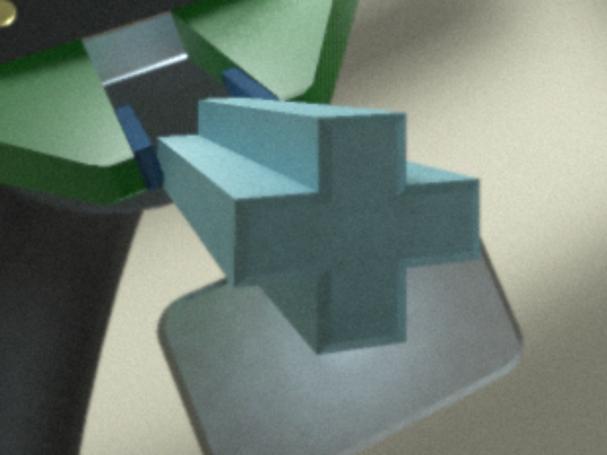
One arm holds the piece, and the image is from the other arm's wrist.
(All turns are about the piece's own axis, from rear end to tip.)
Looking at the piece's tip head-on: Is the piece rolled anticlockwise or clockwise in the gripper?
clockwise
